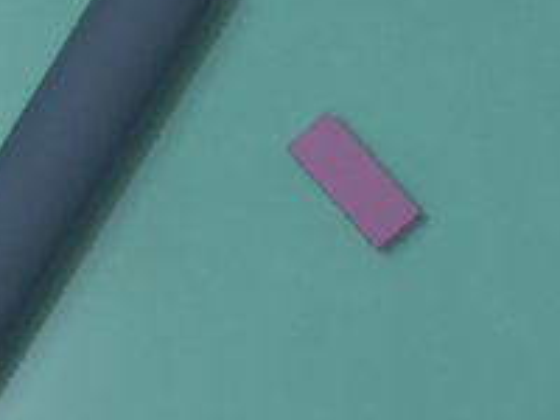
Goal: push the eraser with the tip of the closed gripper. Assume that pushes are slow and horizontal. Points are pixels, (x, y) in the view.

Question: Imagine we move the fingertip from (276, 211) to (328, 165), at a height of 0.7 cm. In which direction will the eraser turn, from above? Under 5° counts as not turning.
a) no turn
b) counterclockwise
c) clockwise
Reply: c
